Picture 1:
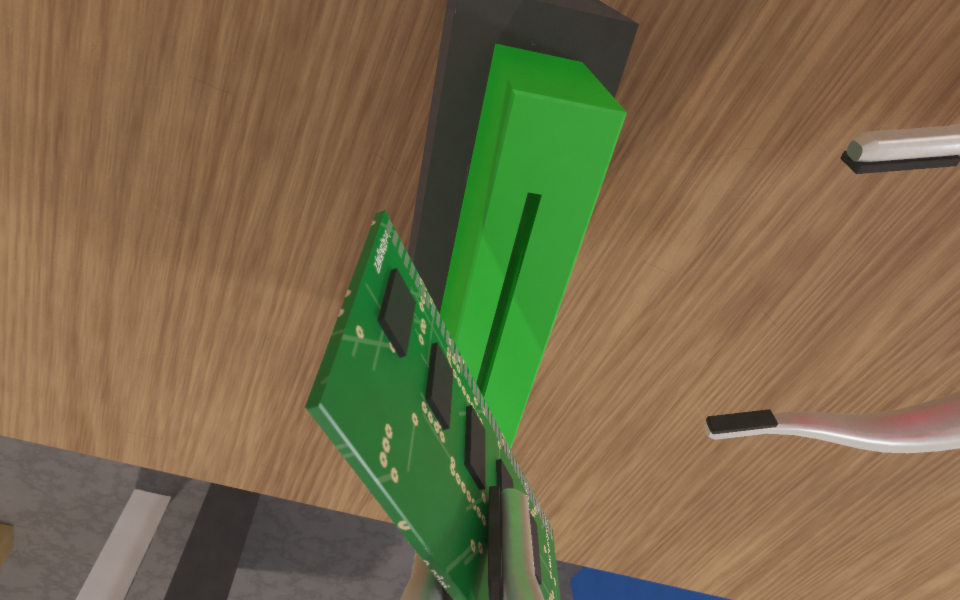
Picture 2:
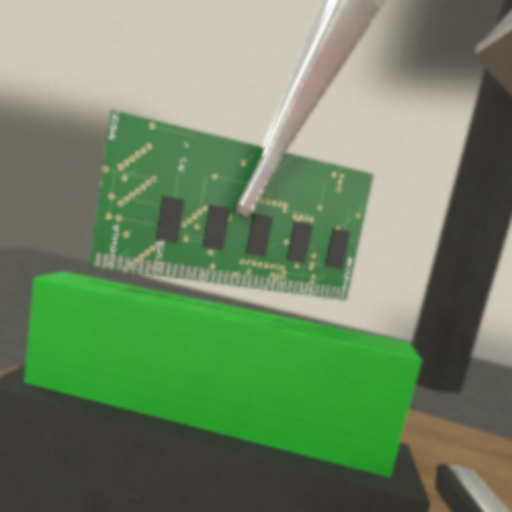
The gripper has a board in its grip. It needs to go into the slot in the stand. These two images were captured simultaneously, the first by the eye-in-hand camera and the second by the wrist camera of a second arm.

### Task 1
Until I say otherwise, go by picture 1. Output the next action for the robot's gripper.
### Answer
Swing the board's tail end 3 degrees right, pivoting on its leading end. Roll it 33 degrees clockwise, as seen from its tail end. Shift the board 3 mm to the far side. Then slide it straight in.
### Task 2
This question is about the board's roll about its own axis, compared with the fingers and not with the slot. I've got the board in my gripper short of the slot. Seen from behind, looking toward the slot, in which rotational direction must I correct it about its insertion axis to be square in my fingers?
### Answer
Clockwise
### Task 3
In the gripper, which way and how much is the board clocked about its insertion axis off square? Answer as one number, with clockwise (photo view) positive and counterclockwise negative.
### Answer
-18°
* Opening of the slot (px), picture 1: (481, 386)
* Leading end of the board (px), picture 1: (481, 402)
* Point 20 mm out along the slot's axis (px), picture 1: (487, 465)
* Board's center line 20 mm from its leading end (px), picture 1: (481, 491)
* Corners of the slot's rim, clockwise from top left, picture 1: (525, 199), (540, 201), (451, 511), (441, 510)
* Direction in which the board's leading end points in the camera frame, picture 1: [0.01, -0.56, 0.83]
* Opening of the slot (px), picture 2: (216, 307)
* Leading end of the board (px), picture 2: (229, 285)
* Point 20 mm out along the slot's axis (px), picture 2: (227, 242)
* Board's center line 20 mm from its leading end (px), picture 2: (242, 218)
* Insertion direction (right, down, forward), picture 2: [-0.16, 0.97, 0.21]
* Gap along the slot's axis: 7 mm
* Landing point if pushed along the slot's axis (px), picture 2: (225, 309)
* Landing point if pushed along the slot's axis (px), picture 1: (479, 375)
